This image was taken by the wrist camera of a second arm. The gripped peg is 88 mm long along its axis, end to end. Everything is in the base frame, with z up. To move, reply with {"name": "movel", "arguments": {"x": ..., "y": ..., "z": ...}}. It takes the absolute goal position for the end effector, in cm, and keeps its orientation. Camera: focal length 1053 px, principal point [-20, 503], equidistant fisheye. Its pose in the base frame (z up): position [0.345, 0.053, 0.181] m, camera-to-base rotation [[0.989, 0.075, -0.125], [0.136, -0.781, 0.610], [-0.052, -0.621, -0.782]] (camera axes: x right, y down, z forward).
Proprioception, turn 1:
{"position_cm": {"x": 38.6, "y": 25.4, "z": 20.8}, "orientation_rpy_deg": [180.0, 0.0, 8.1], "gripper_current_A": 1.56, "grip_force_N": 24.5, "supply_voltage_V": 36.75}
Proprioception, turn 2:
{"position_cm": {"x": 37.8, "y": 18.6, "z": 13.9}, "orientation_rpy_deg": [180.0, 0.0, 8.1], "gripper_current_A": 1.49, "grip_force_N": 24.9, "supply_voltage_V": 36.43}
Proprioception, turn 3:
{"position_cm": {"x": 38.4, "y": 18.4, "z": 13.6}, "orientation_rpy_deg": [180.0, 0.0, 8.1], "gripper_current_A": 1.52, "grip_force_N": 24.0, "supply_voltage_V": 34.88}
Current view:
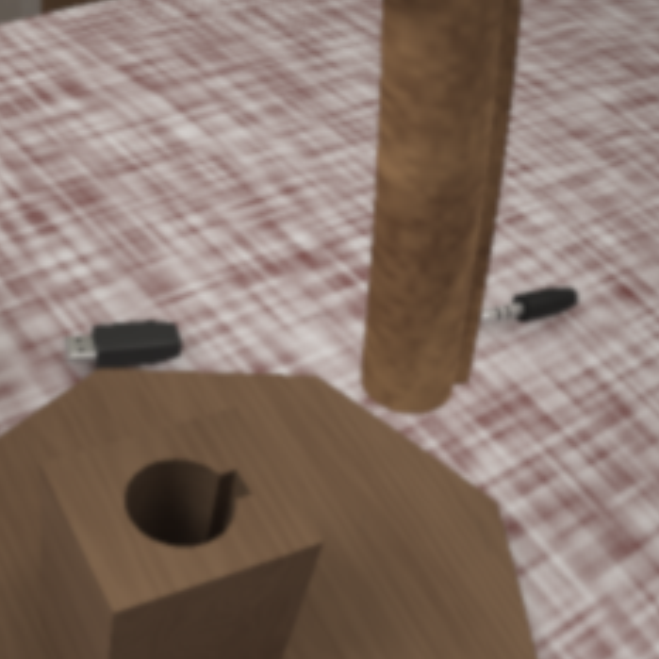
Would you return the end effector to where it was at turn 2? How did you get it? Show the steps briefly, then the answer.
Now at {"x": 38.4, "y": 18.4, "z": 13.6}
Move by {"x": -0.6, "y": 0.2, "z": 0.3}
x: 38.4 - 0.6 = 37.8
y: 18.4 + 0.2 = 18.6
z: 13.6 + 0.3 = 13.9
Answer: {"name": "movel", "arguments": {"x": 37.8, "y": 18.6, "z": 13.9}}
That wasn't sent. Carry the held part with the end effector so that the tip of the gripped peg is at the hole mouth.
{"name": "movel", "arguments": {"x": 34.6, "y": 16.0, "z": 13.1}}
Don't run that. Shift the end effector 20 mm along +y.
{"name": "movel", "arguments": {"x": 38.4, "y": 20.4, "z": 13.6}}
